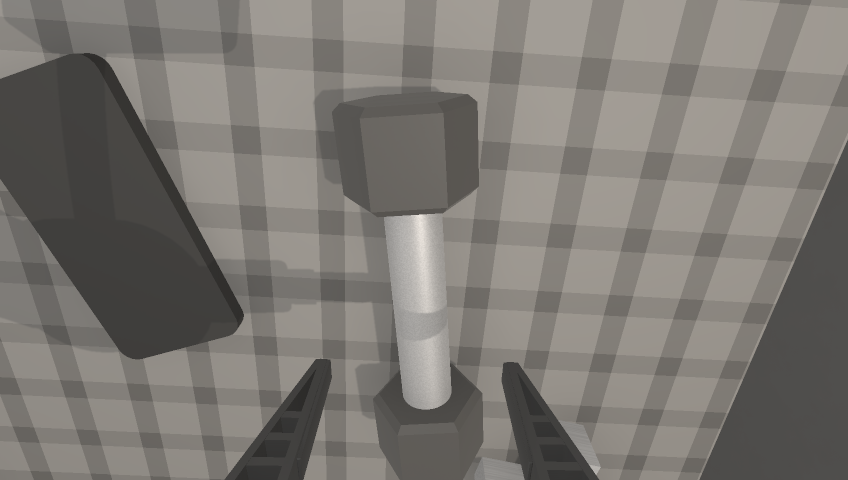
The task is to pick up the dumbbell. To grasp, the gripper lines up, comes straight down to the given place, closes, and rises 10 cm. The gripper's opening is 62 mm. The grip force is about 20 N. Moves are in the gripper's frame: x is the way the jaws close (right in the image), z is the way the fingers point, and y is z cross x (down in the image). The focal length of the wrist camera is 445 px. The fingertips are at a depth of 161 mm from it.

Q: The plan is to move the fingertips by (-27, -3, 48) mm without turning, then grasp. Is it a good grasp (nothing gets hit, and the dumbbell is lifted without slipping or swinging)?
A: No.

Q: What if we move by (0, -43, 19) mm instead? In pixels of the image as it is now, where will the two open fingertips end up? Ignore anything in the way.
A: (334, 237) and (504, 241)

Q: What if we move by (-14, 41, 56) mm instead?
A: (329, 360) and (450, 362)

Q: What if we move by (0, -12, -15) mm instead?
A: (320, 368) and (513, 371)
